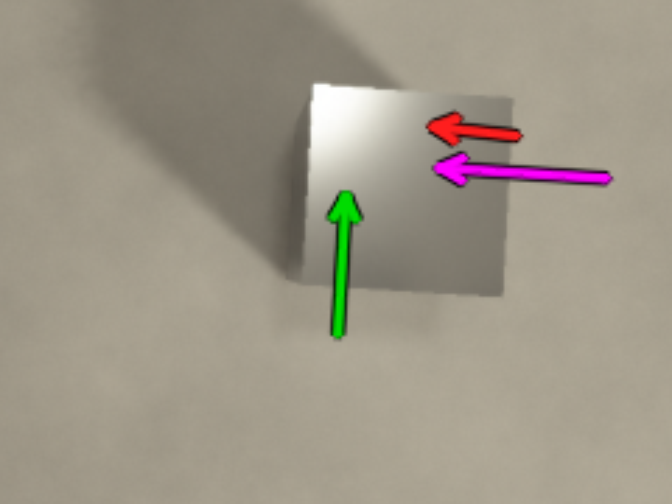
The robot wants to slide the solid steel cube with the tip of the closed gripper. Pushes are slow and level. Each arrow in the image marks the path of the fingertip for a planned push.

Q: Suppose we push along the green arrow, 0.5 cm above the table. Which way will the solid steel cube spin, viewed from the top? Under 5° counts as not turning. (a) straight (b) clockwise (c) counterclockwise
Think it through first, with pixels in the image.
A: The push goes from (337, 333) to (345, 196).
In the image, it goes mostly up.
The center of mass is at (385, 199). Projected to the push's height, it's at (371, 205).
The push's line passes left of the center of mass.
Pushing up, left of the center of mass, turns it clockwise.
Answer: b
